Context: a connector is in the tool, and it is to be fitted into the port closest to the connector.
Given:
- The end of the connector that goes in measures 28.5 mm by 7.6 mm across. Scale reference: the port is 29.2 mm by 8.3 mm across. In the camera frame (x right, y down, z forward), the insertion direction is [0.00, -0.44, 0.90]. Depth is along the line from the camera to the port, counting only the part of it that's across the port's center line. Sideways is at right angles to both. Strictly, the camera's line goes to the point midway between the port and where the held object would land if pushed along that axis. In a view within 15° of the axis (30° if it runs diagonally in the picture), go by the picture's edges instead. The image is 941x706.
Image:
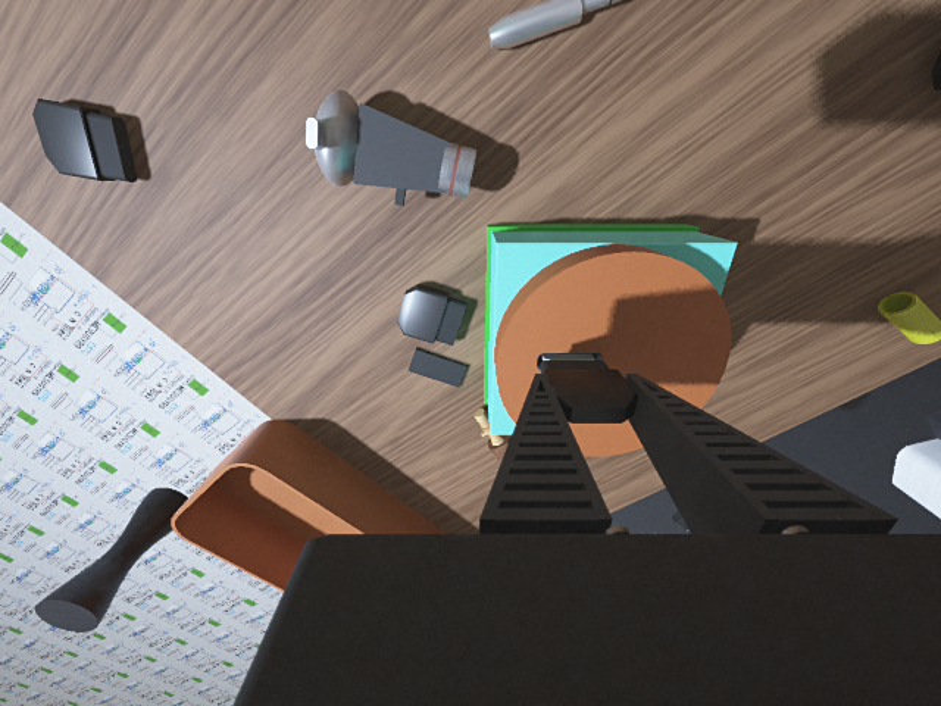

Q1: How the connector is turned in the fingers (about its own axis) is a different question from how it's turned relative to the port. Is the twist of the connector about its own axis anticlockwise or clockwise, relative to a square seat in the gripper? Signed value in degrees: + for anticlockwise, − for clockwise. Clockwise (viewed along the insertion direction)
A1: 0.0
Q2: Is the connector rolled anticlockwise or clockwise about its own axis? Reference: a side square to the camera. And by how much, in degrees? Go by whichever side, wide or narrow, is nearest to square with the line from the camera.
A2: 30.6° clockwise
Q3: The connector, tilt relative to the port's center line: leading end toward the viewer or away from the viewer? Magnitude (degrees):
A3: 0.0°
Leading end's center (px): (572, 366)
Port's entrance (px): (569, 361)
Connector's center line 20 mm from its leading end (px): (585, 391)
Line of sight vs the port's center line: 31.5°
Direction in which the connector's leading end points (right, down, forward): [0.00, -0.44, 0.90]
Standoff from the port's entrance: 5 mm
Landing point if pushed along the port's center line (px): (569, 361)
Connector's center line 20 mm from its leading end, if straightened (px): (585, 391)
